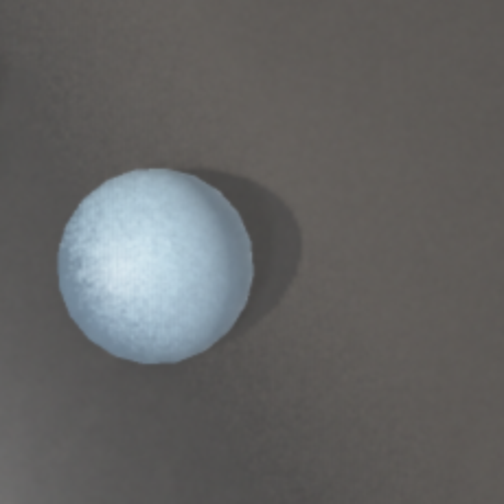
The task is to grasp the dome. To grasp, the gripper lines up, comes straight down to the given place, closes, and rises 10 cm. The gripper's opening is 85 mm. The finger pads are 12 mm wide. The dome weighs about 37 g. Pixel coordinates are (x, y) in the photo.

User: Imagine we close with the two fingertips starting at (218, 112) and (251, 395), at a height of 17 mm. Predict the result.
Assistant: It slips out of the fingers as they lift.
